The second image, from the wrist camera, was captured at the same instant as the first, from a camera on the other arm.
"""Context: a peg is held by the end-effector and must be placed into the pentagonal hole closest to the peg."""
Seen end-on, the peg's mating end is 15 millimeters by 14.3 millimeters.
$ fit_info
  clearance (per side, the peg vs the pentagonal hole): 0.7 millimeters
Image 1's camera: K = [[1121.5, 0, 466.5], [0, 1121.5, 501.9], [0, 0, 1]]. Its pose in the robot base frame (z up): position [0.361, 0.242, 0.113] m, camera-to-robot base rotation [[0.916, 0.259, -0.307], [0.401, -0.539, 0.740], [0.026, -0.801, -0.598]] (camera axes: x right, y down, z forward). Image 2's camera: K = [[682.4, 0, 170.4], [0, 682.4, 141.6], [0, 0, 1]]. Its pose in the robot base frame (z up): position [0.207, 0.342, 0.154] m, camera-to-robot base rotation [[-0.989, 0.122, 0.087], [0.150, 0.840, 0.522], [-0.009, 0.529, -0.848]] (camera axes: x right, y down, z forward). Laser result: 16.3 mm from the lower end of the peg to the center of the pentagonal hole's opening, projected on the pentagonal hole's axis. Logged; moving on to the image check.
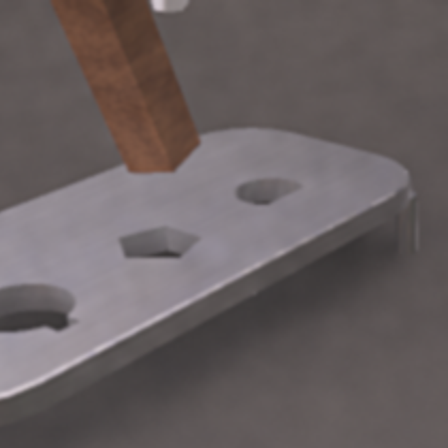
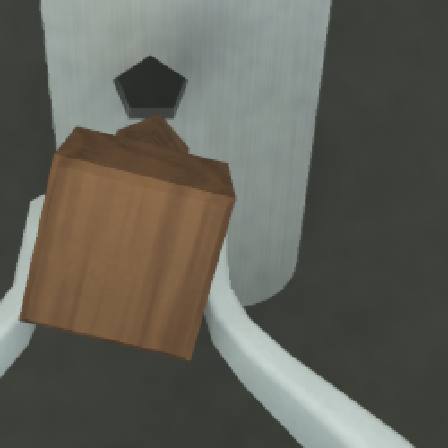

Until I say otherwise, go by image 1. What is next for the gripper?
Swing the peg's tail end 13.3° to the right and 14.0° away from the viewer, pivoting on its tip. Turn it 13.5° anticlockwise, as seen from its tail end. Move the peg 3.3 mm to the left and 3.7 mm toward the viewer. Then push it straight in.
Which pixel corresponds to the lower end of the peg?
(163, 154)
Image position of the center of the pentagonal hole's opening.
(158, 243)
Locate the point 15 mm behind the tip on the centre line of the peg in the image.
(134, 86)
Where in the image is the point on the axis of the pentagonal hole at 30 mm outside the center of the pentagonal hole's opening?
(135, 89)
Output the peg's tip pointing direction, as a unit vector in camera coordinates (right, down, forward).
[0.14, 0.59, 0.80]
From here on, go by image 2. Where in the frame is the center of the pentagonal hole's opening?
(150, 91)
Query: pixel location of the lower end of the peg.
(150, 149)
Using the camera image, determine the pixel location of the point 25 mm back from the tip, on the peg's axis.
(142, 183)
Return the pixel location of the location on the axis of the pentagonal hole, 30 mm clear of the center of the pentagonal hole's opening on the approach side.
(145, 166)
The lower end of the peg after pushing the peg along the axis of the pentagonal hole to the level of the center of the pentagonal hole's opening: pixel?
(153, 110)
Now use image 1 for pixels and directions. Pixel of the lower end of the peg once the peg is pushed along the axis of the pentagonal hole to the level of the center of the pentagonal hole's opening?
(174, 234)
